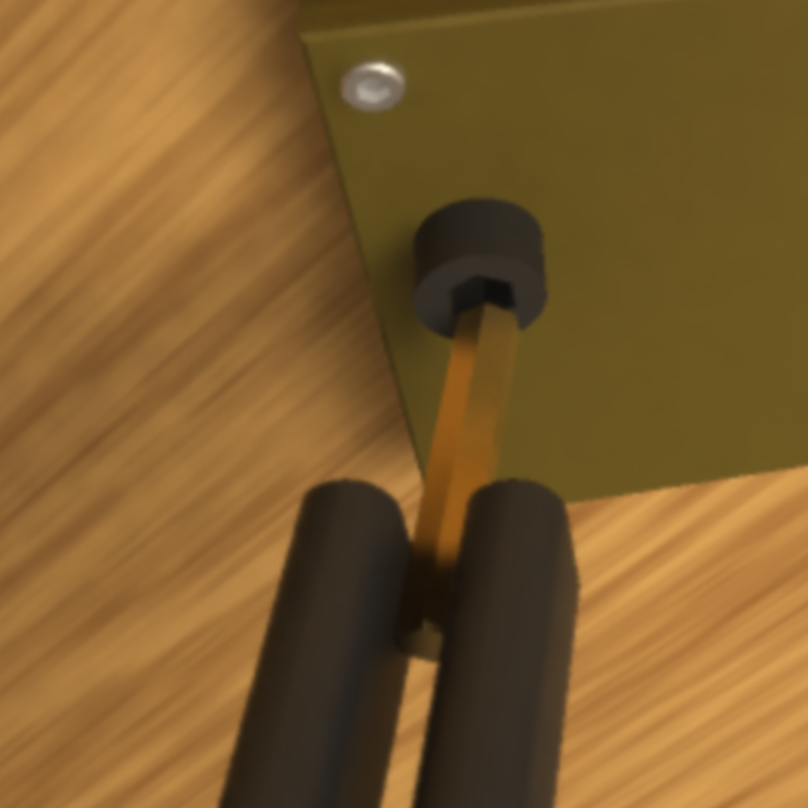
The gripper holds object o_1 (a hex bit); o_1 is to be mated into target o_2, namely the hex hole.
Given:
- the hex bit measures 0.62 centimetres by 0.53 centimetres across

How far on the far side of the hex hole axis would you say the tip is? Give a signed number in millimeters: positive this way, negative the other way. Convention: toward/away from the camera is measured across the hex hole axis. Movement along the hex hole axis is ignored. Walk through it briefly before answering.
Tip at (490,321), hex hole at (481,299)
Gap along the axis ≈ 0.6 mm
Pushed straight in, it lands at (490,316)
Its miss has a component of 17.4 px to the far side
Scale that way ≈ 6.88 px/mm
Offset = 17.4 / 6.88 = 2.5 mm
Answer: 2.5
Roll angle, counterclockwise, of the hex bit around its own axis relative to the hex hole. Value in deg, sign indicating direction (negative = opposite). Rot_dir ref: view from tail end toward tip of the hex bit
0
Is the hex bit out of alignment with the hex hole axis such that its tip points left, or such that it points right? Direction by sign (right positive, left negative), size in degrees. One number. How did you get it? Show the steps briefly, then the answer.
Tip at (490,321)
30 mm back along its center line: (436,605)
If it were straight, that would be at (503,602)
The difference has a component of 67.9 px left
At about 12.46 px/mm, that's 67.9 / 12.46 = 5.4 mm
Its tail end leans asin(5.4 / 30) = 10° that way, so its tip points right
Answer: 10
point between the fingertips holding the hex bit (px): (445,542)
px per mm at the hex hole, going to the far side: 7.0
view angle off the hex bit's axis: 51°
